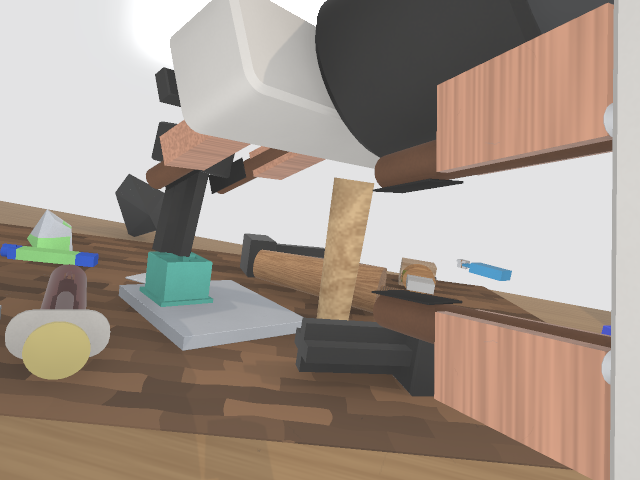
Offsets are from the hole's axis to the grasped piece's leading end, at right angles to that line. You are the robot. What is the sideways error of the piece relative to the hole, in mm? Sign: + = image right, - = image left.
-5 mm
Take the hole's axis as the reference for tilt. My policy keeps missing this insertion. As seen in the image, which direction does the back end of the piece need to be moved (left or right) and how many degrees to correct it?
Left, 7 degrees
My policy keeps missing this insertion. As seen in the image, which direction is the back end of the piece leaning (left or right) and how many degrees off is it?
Right, 7 degrees
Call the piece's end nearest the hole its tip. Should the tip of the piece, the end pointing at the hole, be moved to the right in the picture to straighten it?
Yes
